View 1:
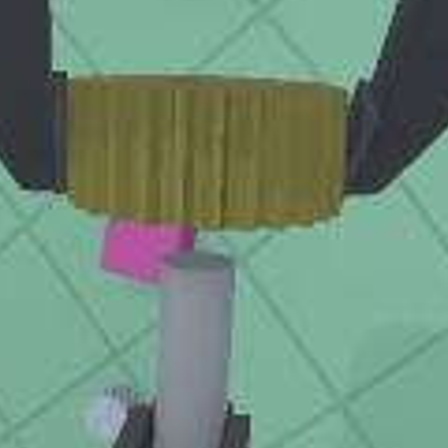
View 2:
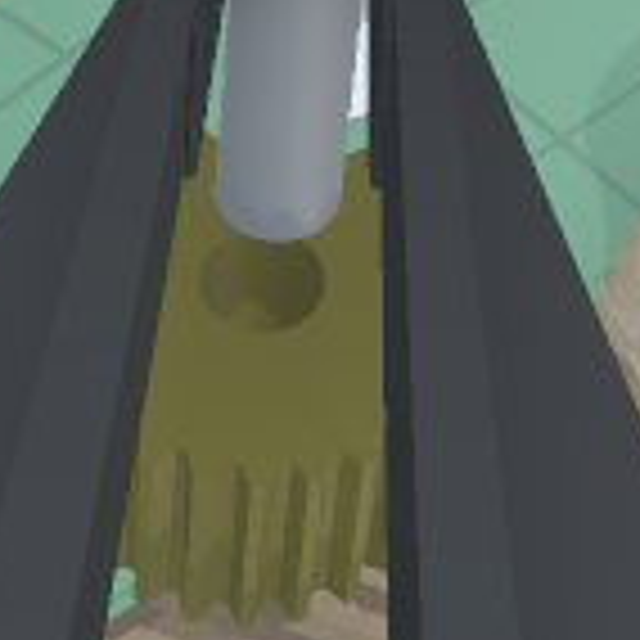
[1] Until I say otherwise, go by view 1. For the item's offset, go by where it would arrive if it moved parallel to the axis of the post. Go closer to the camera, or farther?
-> Farther.
